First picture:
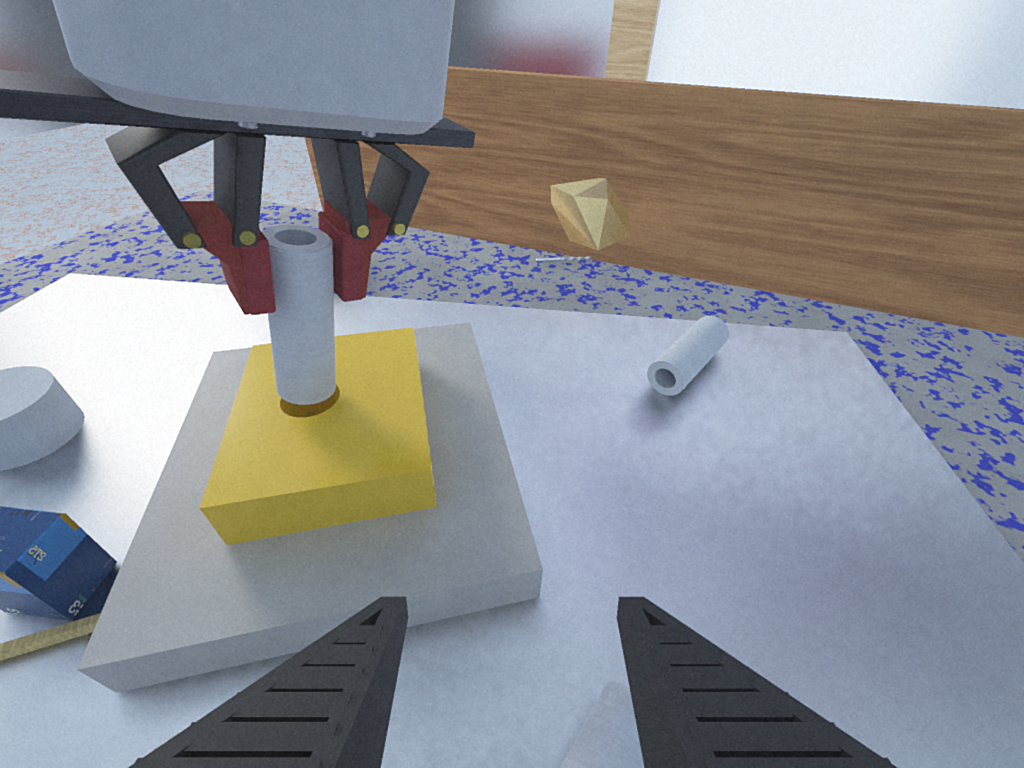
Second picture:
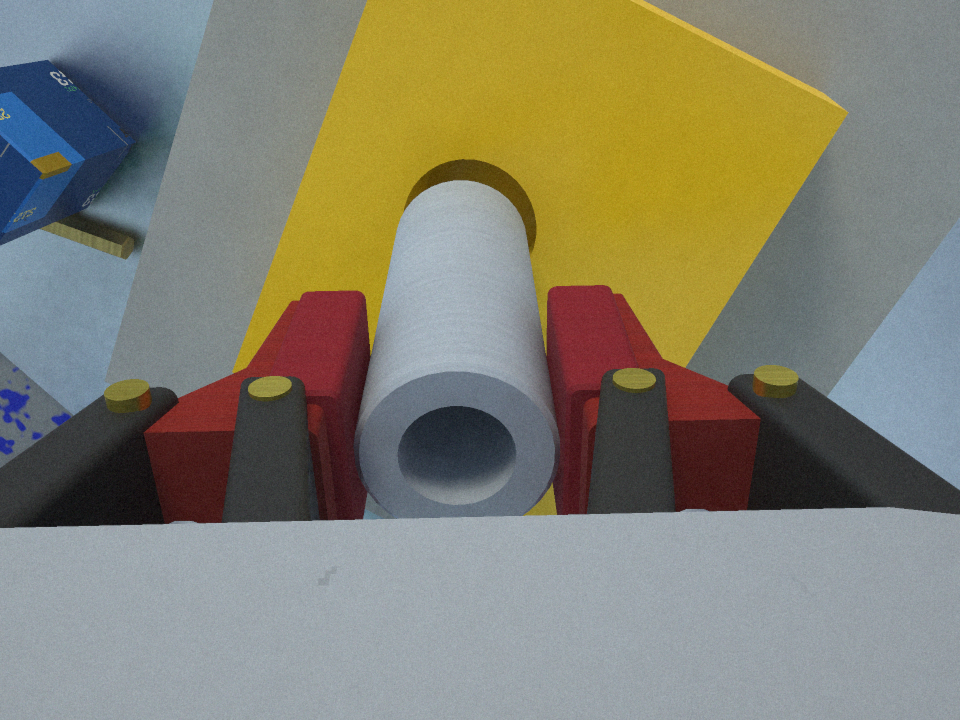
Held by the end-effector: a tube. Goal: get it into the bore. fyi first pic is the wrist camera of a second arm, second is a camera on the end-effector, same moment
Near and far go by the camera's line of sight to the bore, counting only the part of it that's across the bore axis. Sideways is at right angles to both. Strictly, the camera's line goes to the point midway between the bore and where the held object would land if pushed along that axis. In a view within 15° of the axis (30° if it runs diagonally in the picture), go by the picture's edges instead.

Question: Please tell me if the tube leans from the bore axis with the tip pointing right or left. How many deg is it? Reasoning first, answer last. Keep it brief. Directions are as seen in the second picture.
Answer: Tip at [461, 244]
50 mm back along its center line: [458, 371]
If it were straight, that would be at [391, 346]
The difference has a component of 65.4 px right
At about 6.99 px/mm, that's 65.4 / 6.99 = 9.4 mm
Its rear end leans asin(9.4 / 50) = 11° that way, so its tip points left
Answer: Left, 11 deg
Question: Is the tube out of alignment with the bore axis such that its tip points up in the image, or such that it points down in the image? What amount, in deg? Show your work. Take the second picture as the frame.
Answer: Tip at [461, 244]
50 mm back along its center line: [458, 371]
If it were straight, that would be at [391, 346]
The difference has a component of 23.5 px down in the image
At about 6.54 px/mm, that's 23.5 / 6.54 = 3.6 mm
Its rear end leans asin(3.6 / 50) = 4° that way, so its tip points up in the image
Answer: Up, 4 deg
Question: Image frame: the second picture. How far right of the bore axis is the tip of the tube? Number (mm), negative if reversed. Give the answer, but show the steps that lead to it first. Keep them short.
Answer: Tip at [461, 244], bore at [468, 227]
Gap along the axis ≈ 7.6 mm
Pushed straight in, it lands at [468, 233]
Its miss has a component of 0.0 px right
Scale that way ≈ 4.99 px/mm
Offset = 0.0 / 4.99 = 0.0 mm
Answer: 0.0
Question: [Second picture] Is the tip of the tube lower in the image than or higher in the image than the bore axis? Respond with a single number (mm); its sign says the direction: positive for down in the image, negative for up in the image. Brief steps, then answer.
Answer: Tip at [461, 244], bore at [468, 227]
Gap along the axis ≈ 7.6 mm
Pushed straight in, it lands at [468, 233]
Its miss has a component of 5.8 px down in the image
Scale that way ≈ 4.93 px/mm
Offset = 5.8 / 4.93 = 1.2 mm
Answer: 1.2
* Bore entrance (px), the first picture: [310, 397]
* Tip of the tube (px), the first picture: [306, 386]
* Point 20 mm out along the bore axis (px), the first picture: [298, 364]
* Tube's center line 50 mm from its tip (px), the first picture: [299, 288]
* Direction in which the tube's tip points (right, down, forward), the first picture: [-0.21, 0.78, 0.59]
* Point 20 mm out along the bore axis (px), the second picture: [447, 257]
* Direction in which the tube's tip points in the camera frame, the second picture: [-0.02, -0.47, 0.88]
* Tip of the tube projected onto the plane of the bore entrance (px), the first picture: [311, 398]
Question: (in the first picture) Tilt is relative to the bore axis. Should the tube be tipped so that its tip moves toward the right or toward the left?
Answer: Its tip should move toward the right.
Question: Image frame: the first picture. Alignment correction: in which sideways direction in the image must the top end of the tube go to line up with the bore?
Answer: Left
